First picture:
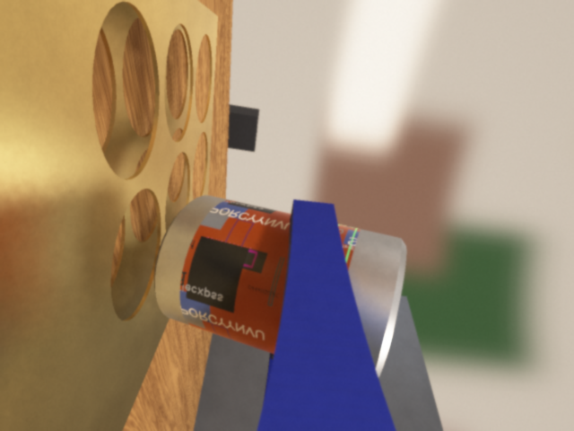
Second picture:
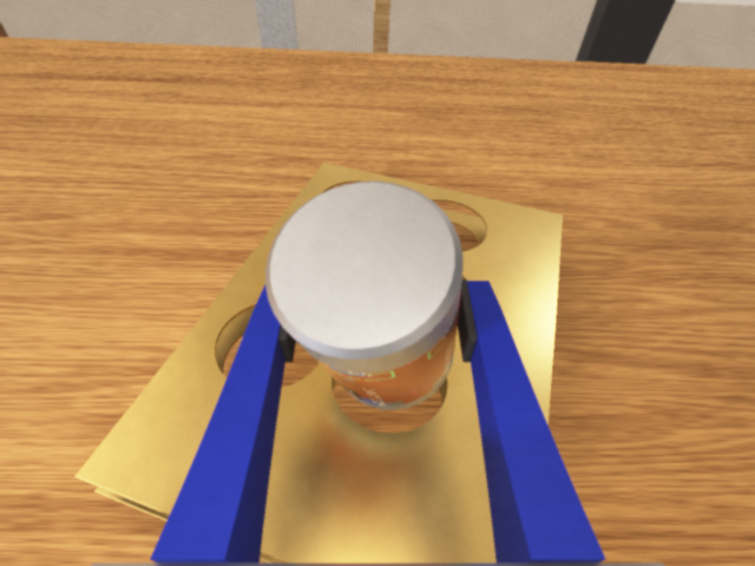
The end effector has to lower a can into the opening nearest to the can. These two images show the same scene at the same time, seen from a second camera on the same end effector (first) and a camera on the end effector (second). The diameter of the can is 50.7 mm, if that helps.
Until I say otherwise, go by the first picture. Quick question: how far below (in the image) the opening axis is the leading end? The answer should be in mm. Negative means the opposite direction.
-2

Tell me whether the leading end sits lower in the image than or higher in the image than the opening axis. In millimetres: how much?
2 mm higher

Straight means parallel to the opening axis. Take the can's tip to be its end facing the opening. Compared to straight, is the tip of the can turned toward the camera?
No

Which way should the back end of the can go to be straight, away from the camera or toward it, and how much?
Away from the camera, 19 degrees.

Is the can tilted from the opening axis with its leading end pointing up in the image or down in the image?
up

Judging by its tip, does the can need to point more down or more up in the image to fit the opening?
down
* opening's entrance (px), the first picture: [140, 253]
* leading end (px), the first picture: [192, 255]
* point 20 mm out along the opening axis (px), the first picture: [191, 259]
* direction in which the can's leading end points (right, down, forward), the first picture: [-0.94, -0.22, 0.25]
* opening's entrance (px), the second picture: [389, 377]
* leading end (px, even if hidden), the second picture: [392, 348]
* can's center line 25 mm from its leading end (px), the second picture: [385, 328]
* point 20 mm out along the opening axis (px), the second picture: [392, 352]
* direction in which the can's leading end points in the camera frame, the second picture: [0.13, 0.39, 0.91]
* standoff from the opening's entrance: 20 mm
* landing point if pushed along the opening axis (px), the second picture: [389, 374]
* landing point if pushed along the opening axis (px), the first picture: [142, 249]

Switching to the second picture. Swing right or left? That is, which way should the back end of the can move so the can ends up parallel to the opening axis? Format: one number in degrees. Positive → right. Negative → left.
8

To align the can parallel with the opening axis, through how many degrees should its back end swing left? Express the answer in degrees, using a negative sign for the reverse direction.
-8

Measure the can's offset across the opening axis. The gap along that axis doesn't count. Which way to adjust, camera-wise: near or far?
Near.

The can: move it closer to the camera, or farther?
Closer
